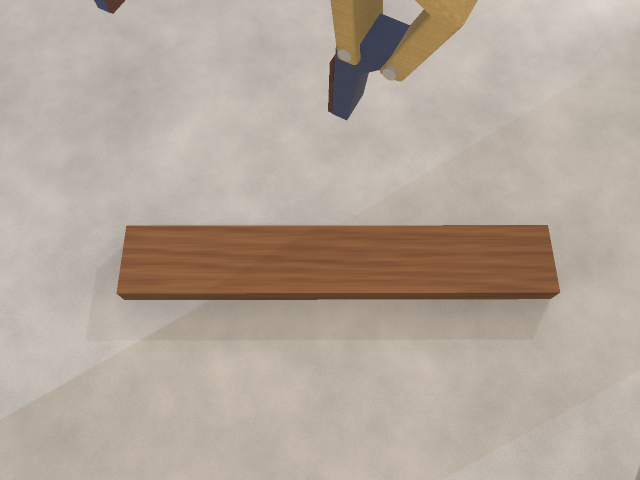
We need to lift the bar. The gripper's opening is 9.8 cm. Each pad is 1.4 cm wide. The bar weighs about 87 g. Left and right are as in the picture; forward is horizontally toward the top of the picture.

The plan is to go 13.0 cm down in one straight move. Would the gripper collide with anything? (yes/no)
yes
